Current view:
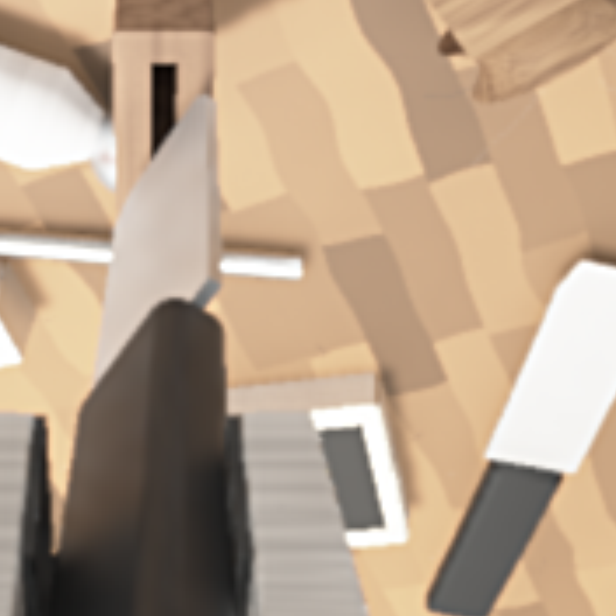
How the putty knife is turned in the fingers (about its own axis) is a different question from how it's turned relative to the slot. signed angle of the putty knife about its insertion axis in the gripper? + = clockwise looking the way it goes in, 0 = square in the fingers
+32°
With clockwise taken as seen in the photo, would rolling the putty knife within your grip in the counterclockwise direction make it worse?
No
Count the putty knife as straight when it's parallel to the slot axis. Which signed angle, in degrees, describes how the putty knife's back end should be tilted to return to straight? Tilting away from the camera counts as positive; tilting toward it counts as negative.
+12°
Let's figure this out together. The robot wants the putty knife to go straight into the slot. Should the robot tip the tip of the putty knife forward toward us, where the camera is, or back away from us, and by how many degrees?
Forward toward us, 12 degrees.
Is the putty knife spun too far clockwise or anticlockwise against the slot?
clockwise
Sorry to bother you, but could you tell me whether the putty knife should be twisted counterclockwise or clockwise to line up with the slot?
Counterclockwise
